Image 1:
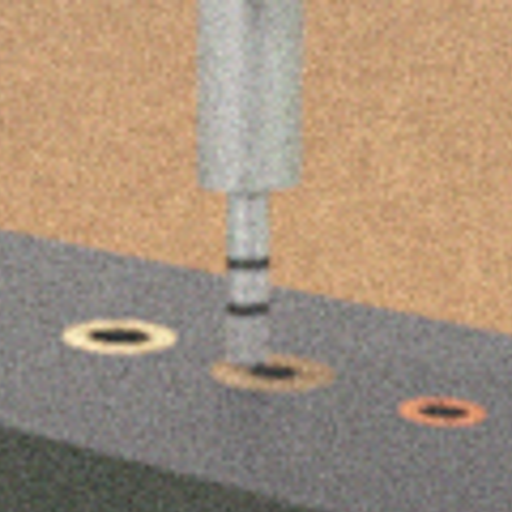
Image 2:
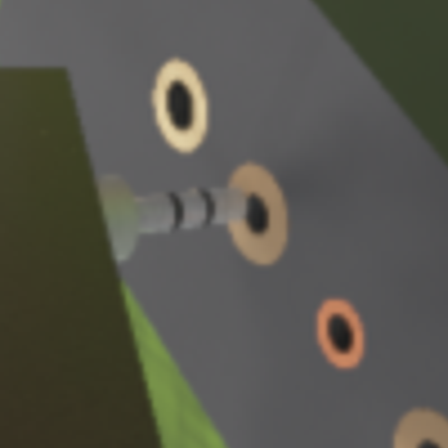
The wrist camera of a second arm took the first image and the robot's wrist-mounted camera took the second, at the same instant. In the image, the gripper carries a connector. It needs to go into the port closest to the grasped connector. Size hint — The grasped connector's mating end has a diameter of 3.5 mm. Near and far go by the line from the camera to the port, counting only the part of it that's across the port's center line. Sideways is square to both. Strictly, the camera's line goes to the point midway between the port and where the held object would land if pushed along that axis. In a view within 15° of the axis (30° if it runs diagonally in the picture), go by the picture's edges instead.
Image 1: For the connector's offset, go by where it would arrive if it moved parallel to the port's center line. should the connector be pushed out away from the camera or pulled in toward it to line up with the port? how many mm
pulled in toward the camera, 1 mm
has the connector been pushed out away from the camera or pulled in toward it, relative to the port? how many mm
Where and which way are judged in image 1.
pushed out away from the camera, 1 mm
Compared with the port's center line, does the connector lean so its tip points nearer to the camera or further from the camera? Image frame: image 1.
Nearer
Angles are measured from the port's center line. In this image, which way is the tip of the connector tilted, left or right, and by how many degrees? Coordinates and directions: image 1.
Right, 3 degrees
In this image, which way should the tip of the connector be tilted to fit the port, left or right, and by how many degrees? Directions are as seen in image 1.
Left, 3 degrees
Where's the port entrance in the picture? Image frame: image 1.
(273, 372)
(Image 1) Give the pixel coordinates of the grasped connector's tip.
(247, 366)
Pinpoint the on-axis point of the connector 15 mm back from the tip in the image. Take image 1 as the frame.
(249, 170)
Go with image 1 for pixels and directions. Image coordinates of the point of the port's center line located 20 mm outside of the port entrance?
(290, 109)
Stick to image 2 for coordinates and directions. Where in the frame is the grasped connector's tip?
(241, 203)
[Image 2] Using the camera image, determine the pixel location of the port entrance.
(256, 214)
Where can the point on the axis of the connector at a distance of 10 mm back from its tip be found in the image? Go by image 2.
(153, 213)
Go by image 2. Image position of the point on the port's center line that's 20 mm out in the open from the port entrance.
(78, 252)
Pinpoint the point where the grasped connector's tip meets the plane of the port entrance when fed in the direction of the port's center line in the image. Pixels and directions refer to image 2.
(243, 202)
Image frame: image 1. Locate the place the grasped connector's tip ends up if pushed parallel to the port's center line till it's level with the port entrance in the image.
(246, 369)
